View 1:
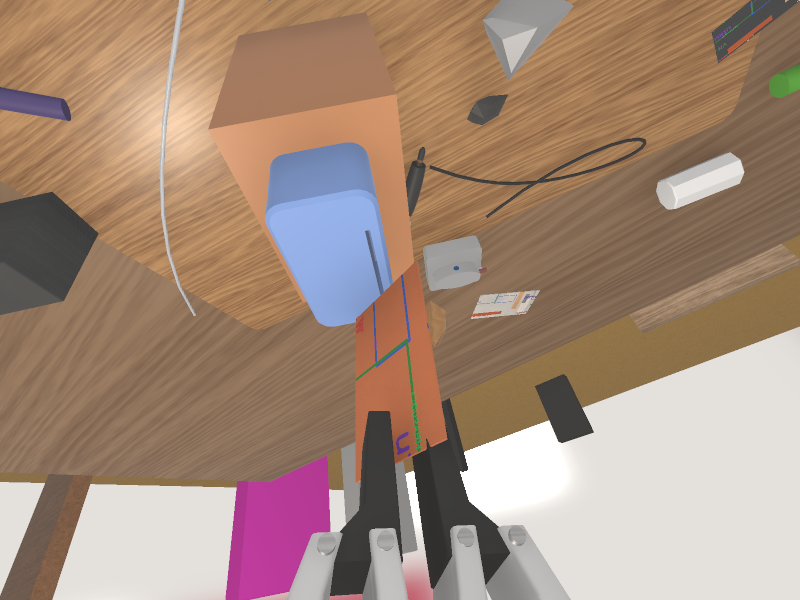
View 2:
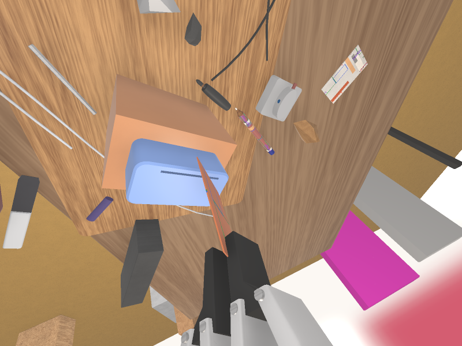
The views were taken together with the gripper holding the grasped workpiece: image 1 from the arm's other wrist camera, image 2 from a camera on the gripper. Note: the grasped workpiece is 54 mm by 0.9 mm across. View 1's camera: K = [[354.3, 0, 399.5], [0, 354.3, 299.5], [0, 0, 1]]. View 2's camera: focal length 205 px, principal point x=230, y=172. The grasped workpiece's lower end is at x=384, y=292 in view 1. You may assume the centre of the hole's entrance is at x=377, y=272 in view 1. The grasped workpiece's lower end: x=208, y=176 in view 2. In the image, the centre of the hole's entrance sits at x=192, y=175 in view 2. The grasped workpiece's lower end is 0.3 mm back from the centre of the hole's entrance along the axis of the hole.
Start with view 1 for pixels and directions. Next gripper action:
Tilt the grasped workpiece's back end 5 degrees to the right and 4 degrees further from the camera, pivoting on its leading end. Twist it 44 degrees anticlockwise, as seen from its back end. Move the grasped workpiece 1.8 mm to the left and 15.9 mm nearer to the camera. Then guide it straight in.

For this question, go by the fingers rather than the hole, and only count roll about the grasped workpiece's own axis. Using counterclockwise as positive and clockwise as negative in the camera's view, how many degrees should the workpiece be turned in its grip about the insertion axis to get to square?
+28°

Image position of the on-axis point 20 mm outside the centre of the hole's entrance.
x=382, y=304

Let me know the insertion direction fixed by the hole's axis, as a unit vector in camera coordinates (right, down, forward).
[-0.17, -0.78, 0.60]

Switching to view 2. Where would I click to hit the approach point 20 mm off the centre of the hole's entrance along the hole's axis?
x=198, y=190

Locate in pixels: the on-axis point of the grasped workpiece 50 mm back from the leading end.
x=222, y=220

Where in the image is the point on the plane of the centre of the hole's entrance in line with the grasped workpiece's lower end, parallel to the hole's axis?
x=208, y=176

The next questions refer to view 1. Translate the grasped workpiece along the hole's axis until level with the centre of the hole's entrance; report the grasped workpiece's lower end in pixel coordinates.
x=384, y=291
